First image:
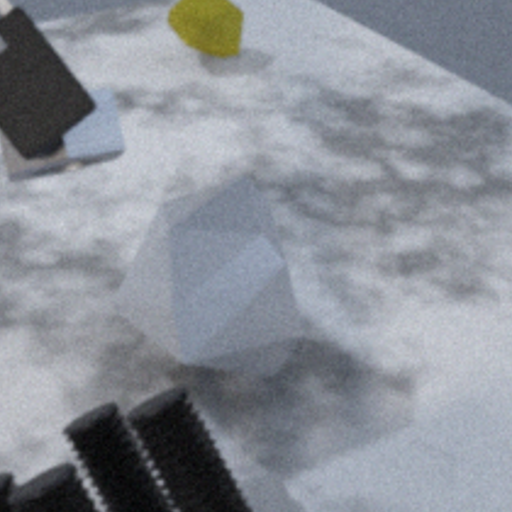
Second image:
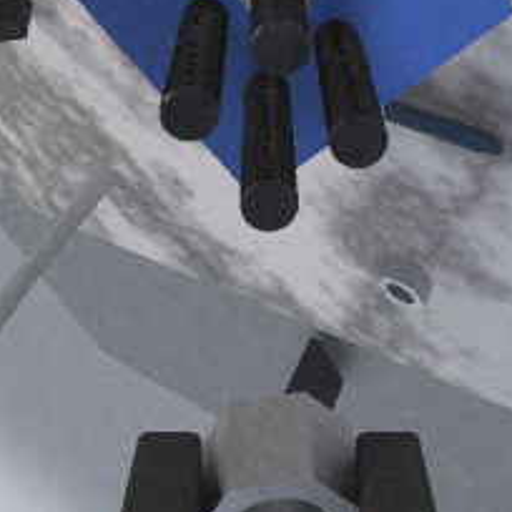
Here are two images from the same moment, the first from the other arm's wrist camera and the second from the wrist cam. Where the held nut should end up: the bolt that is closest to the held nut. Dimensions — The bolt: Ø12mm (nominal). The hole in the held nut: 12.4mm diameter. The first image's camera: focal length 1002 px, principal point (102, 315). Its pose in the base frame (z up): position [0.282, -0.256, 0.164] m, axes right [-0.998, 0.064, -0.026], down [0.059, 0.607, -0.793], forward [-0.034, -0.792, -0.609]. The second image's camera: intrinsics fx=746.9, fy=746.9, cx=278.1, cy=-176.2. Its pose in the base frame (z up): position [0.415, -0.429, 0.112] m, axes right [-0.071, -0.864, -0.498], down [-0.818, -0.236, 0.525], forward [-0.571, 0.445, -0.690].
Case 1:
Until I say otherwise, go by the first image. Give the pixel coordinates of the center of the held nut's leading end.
(65, 167)

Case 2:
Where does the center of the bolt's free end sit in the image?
(154, 401)

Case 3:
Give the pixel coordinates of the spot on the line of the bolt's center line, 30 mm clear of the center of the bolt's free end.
(69, 243)

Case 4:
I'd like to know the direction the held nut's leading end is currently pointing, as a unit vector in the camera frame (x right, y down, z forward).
[0.22, 0.97, 0.06]

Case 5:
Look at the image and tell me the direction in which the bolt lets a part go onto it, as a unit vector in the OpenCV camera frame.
[0.47, 0.88, 0.08]

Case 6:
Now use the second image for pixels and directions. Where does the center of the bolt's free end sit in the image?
(269, 207)

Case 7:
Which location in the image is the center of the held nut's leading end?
(275, 433)

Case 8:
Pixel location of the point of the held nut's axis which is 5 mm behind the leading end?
(277, 475)

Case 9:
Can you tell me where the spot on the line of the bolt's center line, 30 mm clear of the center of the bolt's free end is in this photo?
(271, 335)

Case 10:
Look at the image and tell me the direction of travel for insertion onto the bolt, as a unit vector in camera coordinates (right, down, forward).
[-0.03, -0.17, 0.99]

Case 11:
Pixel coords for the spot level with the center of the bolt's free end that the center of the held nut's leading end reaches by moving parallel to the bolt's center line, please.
(271, 231)

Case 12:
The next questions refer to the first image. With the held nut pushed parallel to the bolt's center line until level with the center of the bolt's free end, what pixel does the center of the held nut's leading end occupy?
(183, 386)

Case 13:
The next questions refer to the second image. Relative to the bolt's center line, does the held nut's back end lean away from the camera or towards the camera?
Away

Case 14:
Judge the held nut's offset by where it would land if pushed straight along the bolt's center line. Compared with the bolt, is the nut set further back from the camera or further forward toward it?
Further back

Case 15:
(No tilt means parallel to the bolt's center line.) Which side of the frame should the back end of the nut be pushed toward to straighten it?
Left

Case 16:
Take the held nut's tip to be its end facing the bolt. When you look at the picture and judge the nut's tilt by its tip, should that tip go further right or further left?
The tip should go further right.
